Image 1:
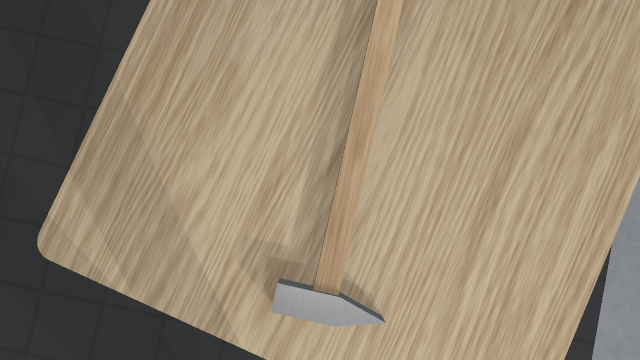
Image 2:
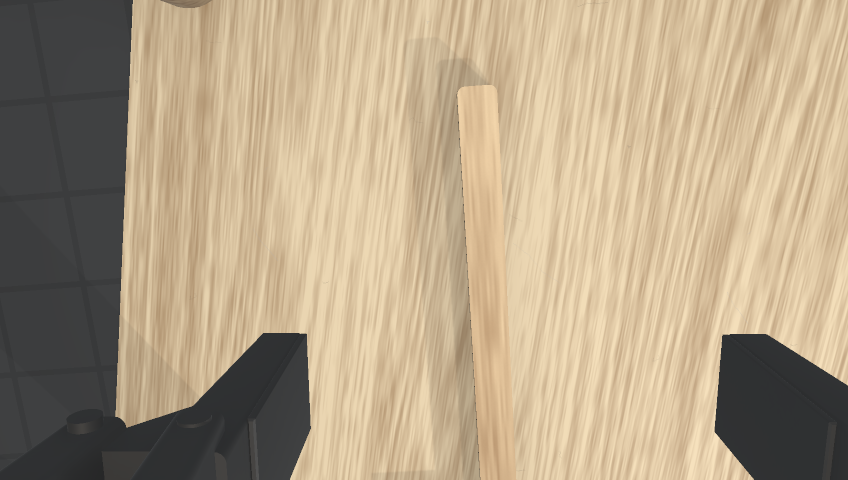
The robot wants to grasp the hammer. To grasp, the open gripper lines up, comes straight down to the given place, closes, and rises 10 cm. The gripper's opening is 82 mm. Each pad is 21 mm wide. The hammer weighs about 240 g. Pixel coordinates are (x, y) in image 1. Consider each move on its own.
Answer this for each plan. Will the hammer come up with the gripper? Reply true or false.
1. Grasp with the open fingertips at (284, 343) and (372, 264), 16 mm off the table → true
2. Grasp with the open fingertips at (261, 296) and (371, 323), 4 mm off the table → false
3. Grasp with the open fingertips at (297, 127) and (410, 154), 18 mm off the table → false
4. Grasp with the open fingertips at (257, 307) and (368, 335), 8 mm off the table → false
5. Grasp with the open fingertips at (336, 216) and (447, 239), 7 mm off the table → false
